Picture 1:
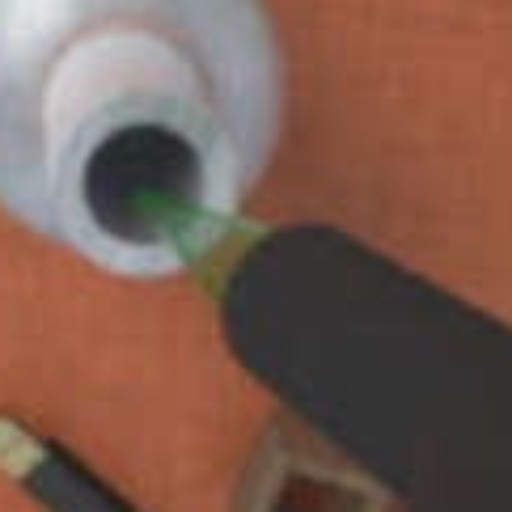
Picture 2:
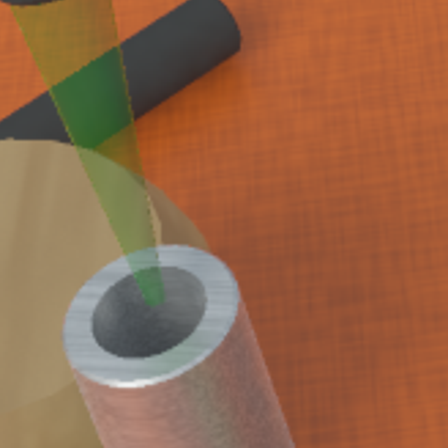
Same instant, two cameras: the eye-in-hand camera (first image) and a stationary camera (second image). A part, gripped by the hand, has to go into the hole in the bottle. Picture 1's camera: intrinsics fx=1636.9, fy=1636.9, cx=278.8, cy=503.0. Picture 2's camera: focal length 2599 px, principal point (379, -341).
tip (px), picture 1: (145, 199)
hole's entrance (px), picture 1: (144, 185)
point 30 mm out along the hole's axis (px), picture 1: (167, 266)
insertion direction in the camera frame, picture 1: [-0.14, -0.41, 0.90]
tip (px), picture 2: (156, 300)
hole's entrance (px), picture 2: (149, 311)
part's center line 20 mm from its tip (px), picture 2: (104, 136)
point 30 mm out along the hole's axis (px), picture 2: (71, 106)
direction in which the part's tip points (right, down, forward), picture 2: [0.24, 0.92, 0.30]
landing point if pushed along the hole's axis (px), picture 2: (159, 309)
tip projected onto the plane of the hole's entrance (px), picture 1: (144, 196)

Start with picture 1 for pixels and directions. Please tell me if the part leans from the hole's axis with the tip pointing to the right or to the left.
left

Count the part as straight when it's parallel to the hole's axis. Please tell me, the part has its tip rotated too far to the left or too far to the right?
Too far to the left.

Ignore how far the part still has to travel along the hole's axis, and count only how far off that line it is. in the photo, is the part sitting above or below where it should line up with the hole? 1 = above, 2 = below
2

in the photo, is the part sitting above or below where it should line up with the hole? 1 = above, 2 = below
2

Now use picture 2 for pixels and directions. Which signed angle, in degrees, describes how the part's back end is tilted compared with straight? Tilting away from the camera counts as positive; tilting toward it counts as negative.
+15°

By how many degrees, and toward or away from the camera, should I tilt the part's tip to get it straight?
15 degrees, away from the camera.
